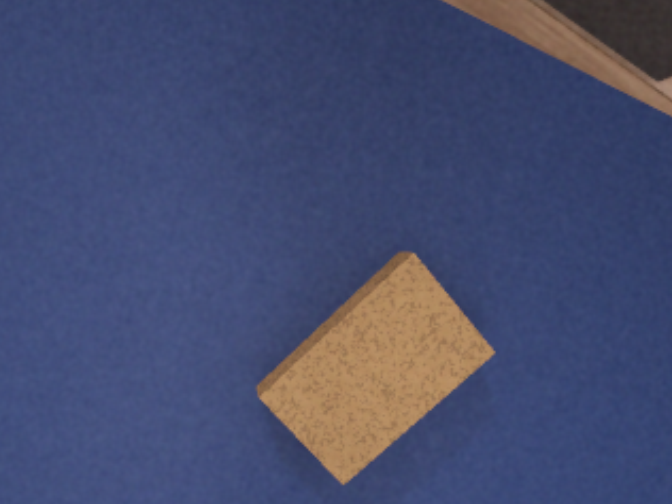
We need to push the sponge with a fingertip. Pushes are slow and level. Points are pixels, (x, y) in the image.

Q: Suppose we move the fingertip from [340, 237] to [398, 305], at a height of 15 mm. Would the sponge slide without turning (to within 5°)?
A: No
